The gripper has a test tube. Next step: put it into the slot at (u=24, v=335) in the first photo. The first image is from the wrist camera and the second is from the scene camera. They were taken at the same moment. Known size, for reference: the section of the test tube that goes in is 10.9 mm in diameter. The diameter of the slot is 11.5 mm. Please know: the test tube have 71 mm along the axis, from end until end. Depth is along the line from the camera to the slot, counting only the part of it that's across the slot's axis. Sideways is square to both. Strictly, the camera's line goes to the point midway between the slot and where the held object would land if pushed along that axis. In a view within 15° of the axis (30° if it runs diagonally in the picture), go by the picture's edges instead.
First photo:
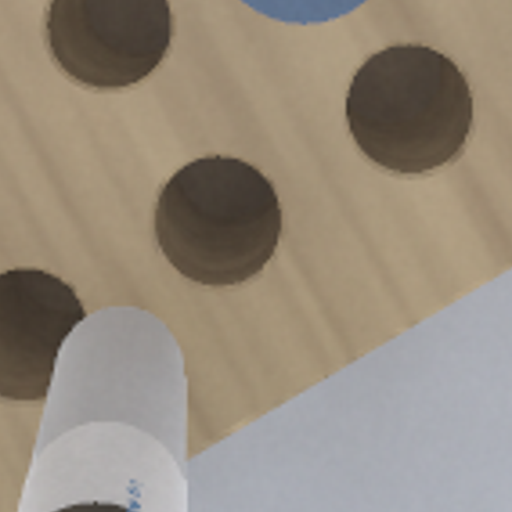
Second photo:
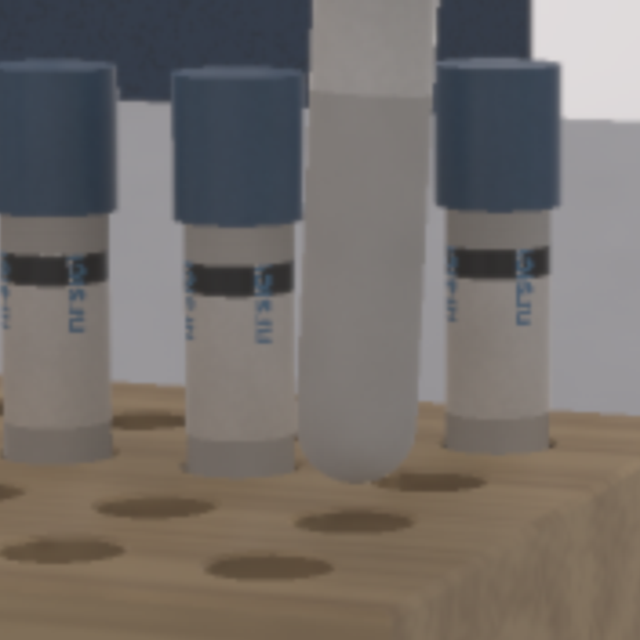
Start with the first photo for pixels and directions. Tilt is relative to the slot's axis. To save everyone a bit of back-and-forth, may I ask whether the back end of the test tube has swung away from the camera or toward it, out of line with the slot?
Toward
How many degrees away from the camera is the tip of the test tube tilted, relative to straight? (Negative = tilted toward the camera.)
2°
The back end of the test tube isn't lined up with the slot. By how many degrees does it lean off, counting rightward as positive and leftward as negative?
+3°
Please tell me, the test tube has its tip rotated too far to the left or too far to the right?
Too far to the left.
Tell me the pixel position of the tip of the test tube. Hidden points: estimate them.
(121, 357)
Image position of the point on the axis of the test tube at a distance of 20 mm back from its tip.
(112, 432)
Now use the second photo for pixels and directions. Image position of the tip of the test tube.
(353, 482)
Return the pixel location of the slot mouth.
(269, 564)
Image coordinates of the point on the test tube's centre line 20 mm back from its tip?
(363, 261)
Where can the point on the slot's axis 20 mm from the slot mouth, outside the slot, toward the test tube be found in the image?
(267, 342)
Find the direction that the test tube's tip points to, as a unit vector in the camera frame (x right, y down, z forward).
[-0.06, 0.99, 0.12]
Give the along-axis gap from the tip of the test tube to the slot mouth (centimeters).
0.63
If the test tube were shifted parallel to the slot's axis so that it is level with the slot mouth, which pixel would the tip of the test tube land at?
(353, 549)
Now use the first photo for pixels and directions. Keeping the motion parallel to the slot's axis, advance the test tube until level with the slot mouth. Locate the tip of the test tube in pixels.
(128, 337)
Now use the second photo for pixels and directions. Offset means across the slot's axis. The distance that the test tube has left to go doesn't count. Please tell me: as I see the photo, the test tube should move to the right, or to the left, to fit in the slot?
To the left
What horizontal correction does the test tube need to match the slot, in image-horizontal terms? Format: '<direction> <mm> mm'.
left 7.5 mm
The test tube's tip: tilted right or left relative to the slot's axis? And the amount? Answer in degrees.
3° left
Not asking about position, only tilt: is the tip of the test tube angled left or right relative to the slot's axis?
left
